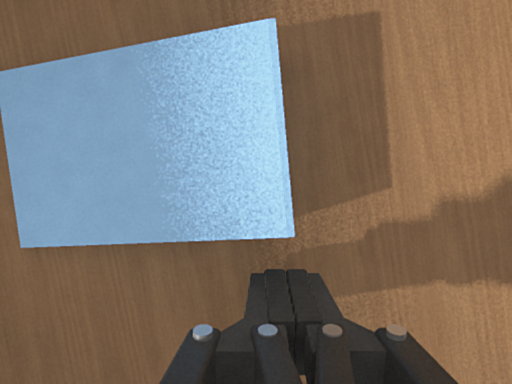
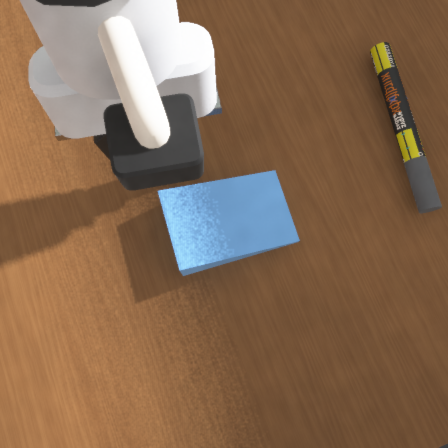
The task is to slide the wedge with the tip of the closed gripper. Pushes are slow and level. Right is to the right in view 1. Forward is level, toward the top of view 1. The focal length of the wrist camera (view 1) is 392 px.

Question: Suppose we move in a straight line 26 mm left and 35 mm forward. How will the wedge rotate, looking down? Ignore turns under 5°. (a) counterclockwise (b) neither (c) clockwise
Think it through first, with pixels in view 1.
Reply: The push goes from (284, 292) to (203, 187).
In view 1, it goes mostly up.
The center of mass is at (176, 144).
The push's line passes through the center of mass.
Pushing up, through the center of mass, slides it with almost no turn.
Answer: b
